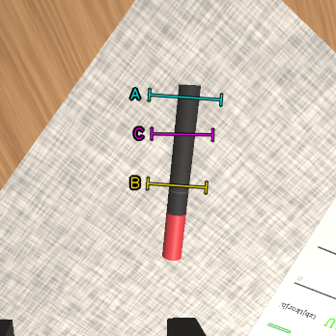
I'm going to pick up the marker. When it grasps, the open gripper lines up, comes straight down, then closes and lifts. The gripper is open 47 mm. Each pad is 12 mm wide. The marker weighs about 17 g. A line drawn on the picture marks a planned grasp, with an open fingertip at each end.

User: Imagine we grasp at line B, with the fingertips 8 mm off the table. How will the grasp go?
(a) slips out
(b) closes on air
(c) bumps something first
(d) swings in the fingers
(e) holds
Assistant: e
